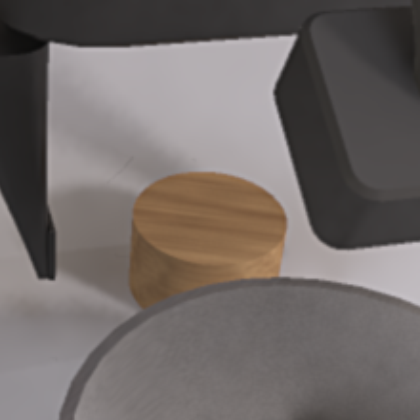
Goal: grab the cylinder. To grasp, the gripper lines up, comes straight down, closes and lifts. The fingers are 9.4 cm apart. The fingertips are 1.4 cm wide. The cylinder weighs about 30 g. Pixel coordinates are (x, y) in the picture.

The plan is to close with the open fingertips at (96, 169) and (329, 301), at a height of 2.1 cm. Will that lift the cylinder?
Yes.
